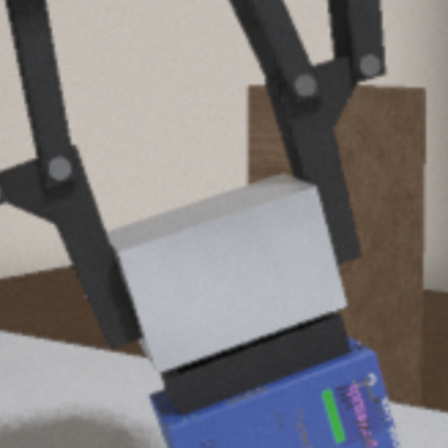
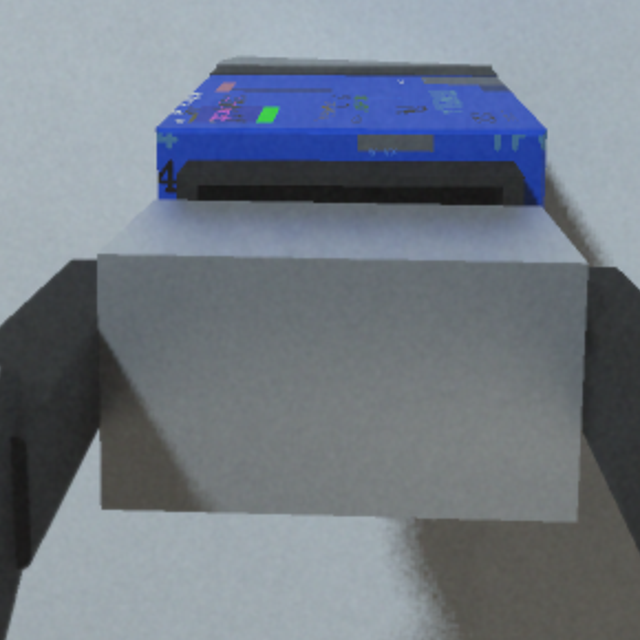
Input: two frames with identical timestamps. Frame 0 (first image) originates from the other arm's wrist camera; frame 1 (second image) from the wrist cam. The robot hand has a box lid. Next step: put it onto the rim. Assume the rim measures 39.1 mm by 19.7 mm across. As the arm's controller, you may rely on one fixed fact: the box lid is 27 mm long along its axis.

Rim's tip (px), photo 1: (245, 337)
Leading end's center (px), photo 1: (240, 325)
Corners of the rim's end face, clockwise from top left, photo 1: (154, 358), (313, 299), (342, 316), (169, 380)
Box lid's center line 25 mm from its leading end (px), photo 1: (209, 220)
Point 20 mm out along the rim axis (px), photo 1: (218, 251)
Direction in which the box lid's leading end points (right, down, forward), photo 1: [0.25, 0.89, 0.37]
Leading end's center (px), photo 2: (345, 306)
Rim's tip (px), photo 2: (349, 260)
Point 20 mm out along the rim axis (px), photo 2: (347, 319)
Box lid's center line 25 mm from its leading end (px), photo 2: (339, 380)
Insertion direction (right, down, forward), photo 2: [0.03, -0.19, 0.98]
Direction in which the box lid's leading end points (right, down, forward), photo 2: [0.03, -0.14, 0.99]
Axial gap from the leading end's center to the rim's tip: 1.6 mm
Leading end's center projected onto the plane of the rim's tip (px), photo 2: (345, 302)
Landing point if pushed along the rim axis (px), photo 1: (242, 332)

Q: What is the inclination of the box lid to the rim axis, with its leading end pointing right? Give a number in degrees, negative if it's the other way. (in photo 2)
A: 1

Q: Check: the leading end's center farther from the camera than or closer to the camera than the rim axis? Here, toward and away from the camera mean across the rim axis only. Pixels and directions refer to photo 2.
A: Farther

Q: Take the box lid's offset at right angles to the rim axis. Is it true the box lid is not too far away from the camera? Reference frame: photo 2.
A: No

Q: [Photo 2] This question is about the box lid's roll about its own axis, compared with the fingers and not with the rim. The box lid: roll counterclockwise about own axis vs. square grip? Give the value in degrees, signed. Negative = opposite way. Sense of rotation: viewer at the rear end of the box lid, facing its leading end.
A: 0

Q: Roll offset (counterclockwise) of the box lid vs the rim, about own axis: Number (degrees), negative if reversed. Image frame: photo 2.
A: -1
